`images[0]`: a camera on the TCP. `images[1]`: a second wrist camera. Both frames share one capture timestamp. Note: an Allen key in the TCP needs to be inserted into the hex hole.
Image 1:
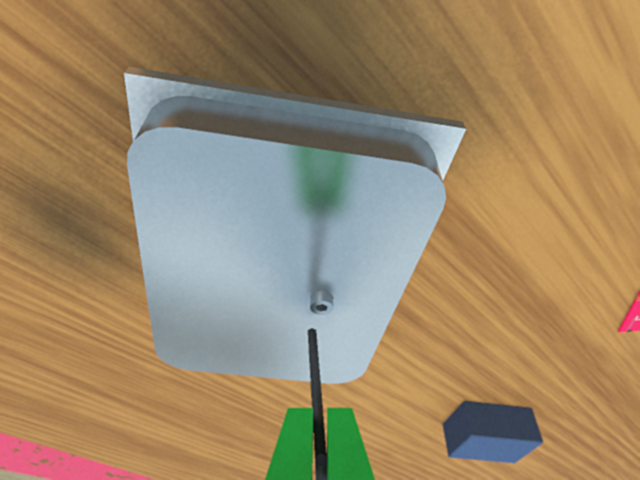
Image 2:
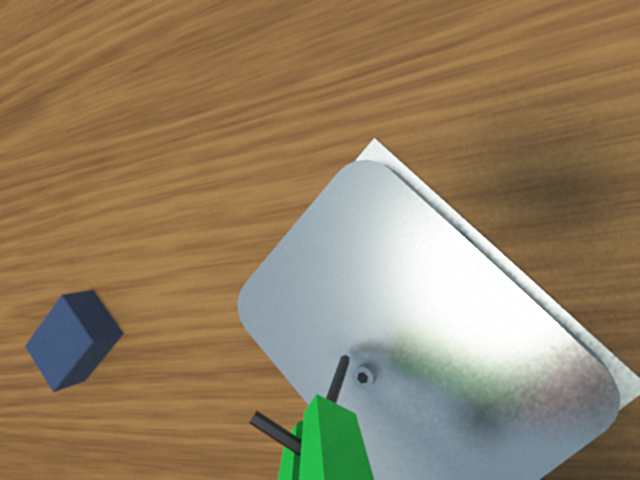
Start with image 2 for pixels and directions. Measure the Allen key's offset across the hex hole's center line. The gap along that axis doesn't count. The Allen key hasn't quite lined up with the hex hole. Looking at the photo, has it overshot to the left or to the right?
It has overshot to the left.
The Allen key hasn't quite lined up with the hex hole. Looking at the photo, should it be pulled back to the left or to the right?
It should be pulled back to the right.
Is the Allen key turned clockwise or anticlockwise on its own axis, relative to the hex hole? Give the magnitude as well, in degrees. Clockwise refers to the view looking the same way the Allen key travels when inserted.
Anticlockwise, 10°
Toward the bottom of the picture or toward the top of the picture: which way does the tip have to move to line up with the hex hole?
Down
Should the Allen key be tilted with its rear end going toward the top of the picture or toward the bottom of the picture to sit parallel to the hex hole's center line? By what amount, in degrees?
Up, 12°
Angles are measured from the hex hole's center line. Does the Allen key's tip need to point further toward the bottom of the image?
Yes
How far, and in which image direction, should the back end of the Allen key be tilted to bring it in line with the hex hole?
11° to the left
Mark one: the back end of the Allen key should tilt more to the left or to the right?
left
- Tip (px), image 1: (311, 331)
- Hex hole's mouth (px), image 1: (321, 308)
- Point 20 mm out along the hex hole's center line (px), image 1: (321, 365)
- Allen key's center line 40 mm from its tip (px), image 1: (319, 440)
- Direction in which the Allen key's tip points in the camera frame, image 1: [-0.06, -0.49, 0.87]
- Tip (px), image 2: (345, 358)
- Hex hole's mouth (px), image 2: (362, 378)
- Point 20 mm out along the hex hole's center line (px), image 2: (340, 398)
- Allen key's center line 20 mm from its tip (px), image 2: (333, 392)
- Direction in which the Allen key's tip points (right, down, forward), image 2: [0.22, -0.23, 0.95]
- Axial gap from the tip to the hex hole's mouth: 3.6 mm
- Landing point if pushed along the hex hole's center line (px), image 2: (349, 356)
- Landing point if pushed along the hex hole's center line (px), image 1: (312, 322)
